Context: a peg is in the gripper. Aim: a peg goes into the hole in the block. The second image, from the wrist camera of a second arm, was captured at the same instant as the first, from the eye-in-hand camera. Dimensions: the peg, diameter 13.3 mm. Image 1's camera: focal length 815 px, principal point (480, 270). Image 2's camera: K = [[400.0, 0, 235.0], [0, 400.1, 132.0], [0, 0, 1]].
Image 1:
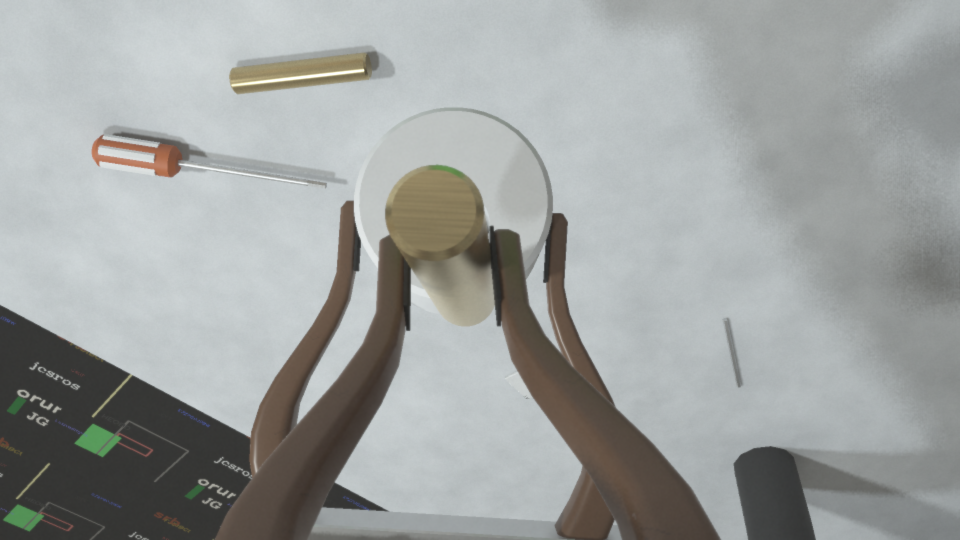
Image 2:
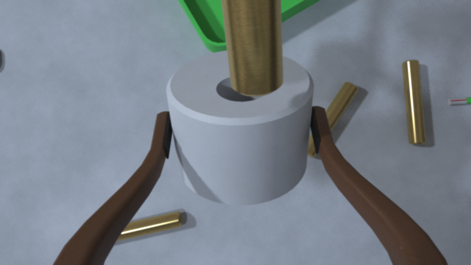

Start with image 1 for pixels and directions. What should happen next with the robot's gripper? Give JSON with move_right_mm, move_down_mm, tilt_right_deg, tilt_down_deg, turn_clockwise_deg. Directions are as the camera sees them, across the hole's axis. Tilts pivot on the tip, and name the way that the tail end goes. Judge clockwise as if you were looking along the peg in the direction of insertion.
{"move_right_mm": -2.6, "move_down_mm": -18.5, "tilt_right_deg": 3, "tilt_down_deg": 2, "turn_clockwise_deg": 0}
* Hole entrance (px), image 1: (455, 223)
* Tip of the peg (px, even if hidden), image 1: (465, 296)
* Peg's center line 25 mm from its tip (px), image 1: (457, 274)
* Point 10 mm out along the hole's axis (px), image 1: (454, 213)
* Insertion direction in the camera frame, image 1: [-0.01, 0.16, 0.99]
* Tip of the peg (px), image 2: (257, 85)
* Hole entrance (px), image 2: (242, 87)
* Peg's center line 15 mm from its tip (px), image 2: (253, 28)
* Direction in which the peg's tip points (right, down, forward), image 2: [0.09, 0.82, 0.57]
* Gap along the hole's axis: 11.0 mm
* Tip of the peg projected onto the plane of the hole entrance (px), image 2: (257, 121)
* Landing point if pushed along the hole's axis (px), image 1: (466, 303)
